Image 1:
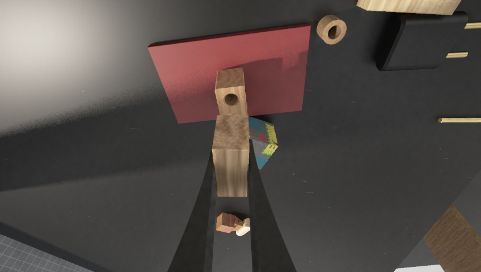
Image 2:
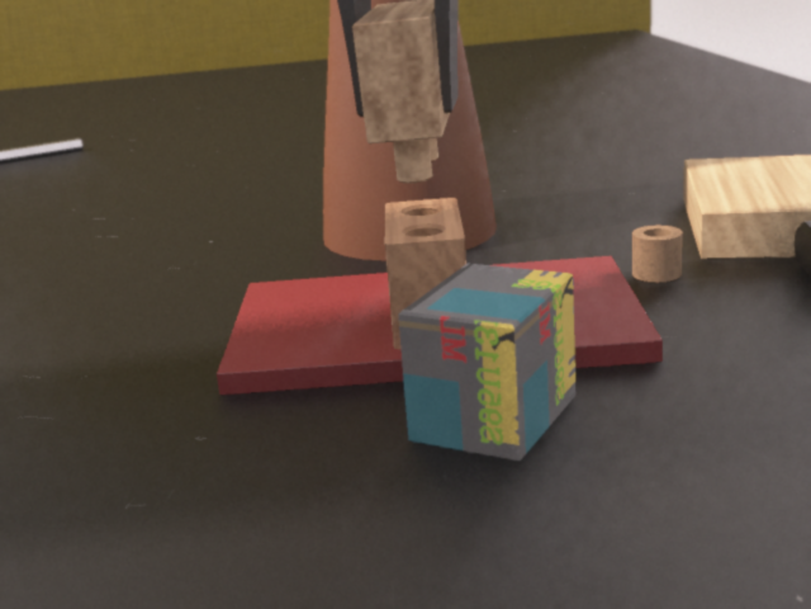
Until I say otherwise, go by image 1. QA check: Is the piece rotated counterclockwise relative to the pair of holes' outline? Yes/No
No
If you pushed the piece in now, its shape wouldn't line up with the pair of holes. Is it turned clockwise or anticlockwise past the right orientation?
It's turned clockwise past it.
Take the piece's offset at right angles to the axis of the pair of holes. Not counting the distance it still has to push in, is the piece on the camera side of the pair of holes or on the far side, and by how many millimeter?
On the far side, 4 mm.
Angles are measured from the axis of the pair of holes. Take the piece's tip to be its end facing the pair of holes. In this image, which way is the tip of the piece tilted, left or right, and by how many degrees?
Right, 2.1 degrees
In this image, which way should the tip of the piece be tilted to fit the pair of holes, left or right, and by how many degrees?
Left, 2.1 degrees
